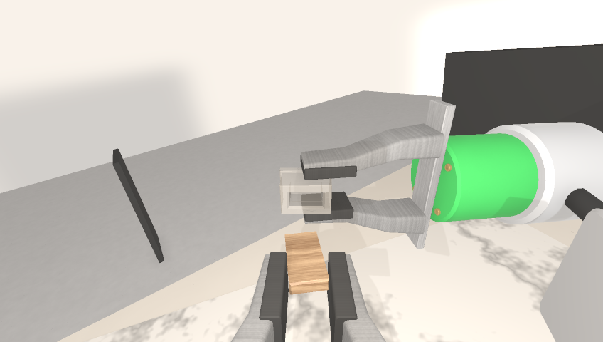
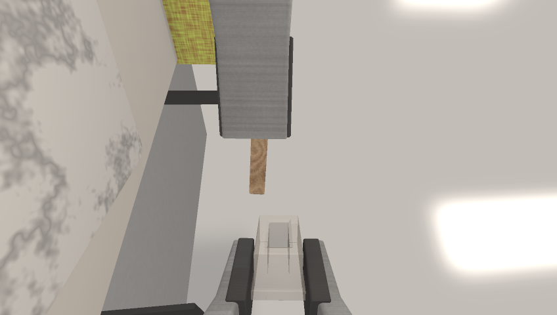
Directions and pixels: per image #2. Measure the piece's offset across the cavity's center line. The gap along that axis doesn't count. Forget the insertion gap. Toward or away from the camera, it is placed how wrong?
Too far away from the camera
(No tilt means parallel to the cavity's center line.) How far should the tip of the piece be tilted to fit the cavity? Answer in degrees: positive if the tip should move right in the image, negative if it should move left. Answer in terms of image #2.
+3.7°
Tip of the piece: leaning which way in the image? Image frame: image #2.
Left
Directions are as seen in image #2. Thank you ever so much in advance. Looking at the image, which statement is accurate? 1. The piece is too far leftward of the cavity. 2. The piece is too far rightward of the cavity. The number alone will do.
1
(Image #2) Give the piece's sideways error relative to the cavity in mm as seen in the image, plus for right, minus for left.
-9.9 mm
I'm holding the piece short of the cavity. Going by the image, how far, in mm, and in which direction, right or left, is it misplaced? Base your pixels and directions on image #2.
9.9 mm, left
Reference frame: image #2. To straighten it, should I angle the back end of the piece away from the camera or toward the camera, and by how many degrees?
Away from the camera, 7.2 degrees
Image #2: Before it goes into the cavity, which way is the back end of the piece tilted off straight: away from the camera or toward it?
The back end is tilted 7.2° toward the camera.
